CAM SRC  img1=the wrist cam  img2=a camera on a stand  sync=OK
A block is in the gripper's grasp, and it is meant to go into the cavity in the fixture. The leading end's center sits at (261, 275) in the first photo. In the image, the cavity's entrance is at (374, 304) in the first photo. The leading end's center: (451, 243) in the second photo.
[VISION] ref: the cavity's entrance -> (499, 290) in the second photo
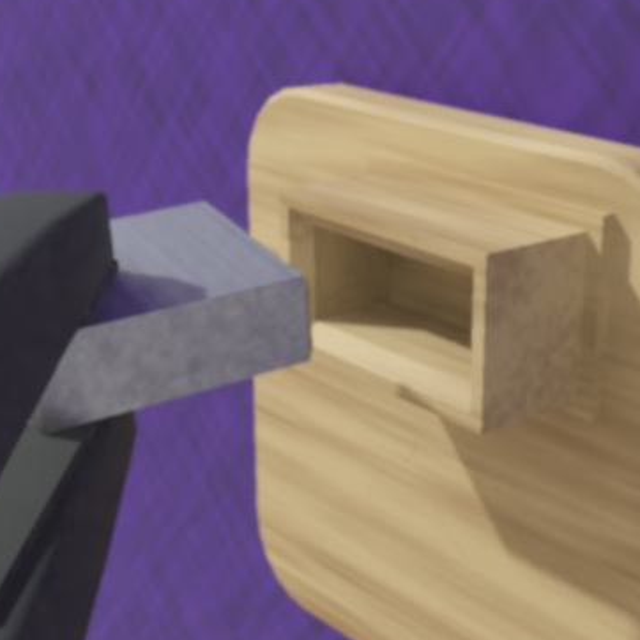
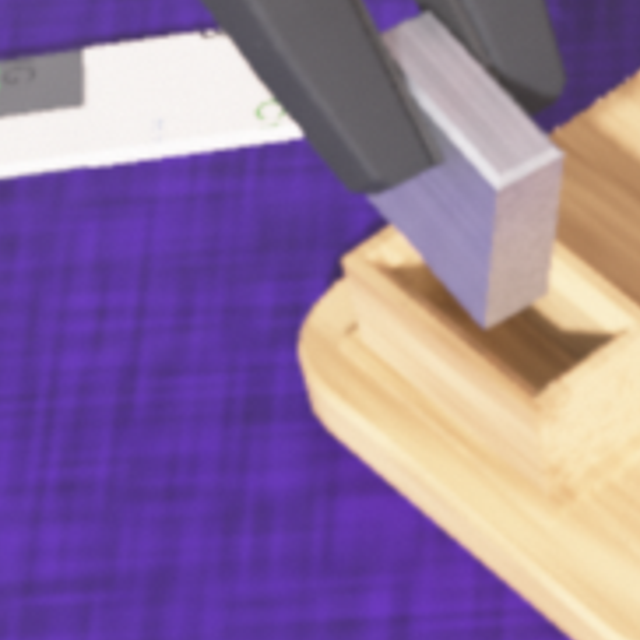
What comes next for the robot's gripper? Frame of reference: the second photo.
Swing the block's rear end 10 deg left and 7 deg away from the camera, pivoting on its leading end. Twist it 4 deg counterclockwise, as seen from its rear end. Shift the block 4.0 mm right and 3.8 mm away from the camera. Then push it straight in.
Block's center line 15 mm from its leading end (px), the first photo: (111, 310)
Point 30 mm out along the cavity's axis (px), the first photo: (114, 368)
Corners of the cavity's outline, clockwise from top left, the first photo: (299, 227), (459, 282), (457, 389), (300, 324)
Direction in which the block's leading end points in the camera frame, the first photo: [0.84, -0.23, 0.50]
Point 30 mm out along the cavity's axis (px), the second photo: (459, 103)
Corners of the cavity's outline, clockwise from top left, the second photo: (387, 258), (463, 204), (613, 324), (536, 380)
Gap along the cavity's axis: 13.1 mm
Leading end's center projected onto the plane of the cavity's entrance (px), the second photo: (469, 323)
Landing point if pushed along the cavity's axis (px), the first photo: (366, 252)
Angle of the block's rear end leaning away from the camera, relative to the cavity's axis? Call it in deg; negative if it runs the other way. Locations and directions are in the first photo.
12
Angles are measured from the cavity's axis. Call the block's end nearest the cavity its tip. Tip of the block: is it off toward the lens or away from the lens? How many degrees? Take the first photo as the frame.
Toward the lens, 12°
